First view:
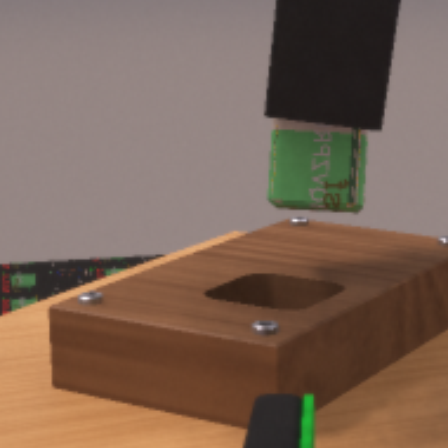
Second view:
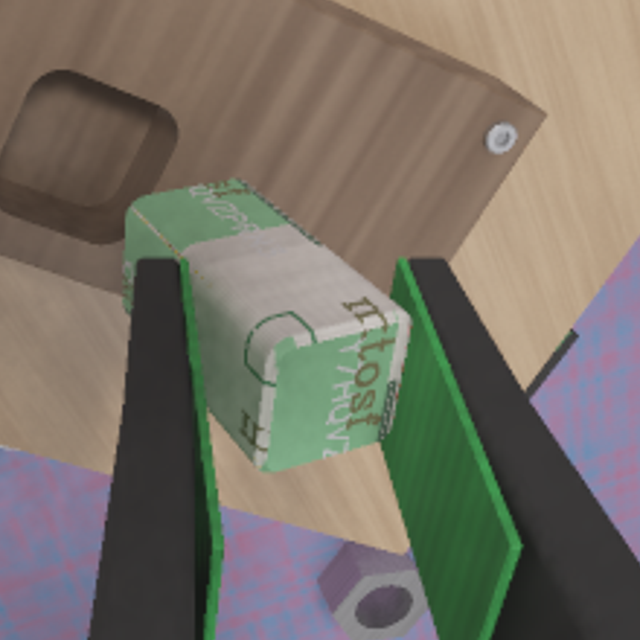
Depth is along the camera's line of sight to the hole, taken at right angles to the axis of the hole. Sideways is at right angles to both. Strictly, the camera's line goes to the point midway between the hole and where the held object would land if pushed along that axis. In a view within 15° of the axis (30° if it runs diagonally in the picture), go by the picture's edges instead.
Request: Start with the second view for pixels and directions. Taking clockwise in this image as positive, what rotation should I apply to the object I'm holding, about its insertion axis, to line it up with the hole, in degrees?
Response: +25°

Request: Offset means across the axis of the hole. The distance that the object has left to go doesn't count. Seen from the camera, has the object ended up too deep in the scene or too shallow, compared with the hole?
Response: Too deep

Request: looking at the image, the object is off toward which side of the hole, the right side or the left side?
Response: the right side

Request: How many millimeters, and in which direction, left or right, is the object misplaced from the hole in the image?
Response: 7.6 mm, right

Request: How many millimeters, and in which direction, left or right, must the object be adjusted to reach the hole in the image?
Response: 7.6 mm, left

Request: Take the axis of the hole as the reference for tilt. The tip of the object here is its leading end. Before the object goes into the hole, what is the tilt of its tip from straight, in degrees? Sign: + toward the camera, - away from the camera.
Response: +7°

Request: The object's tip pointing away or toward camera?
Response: toward

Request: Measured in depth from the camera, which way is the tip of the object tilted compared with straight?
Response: Toward the camera

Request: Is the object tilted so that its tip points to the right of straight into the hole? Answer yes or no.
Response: no

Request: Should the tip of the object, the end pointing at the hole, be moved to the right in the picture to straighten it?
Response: Yes

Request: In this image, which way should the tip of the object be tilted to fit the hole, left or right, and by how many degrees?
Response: Right, 13 degrees
